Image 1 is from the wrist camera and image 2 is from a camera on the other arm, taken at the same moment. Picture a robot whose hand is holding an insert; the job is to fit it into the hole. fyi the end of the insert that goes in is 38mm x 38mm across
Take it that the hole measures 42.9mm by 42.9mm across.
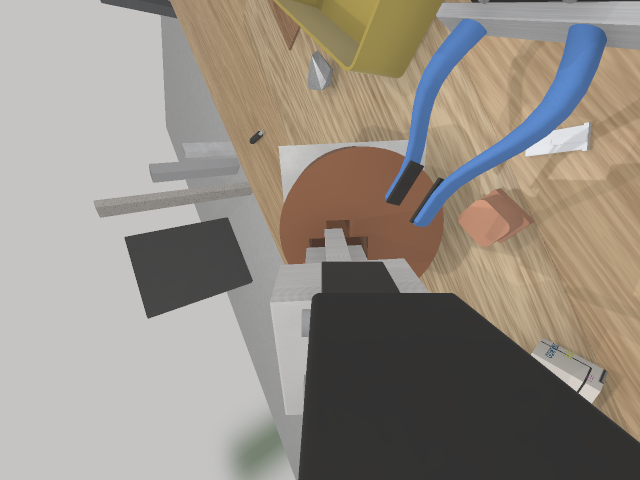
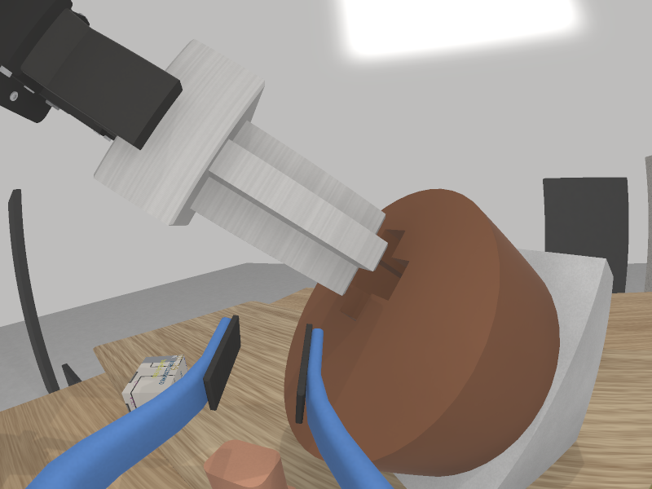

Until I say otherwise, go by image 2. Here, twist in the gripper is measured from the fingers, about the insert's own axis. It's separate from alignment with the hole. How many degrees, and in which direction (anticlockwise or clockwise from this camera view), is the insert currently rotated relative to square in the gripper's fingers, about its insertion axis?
3°, anticlockwise

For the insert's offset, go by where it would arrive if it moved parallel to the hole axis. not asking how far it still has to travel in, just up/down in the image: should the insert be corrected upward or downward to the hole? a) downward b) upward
a

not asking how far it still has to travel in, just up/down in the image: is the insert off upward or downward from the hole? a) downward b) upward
b
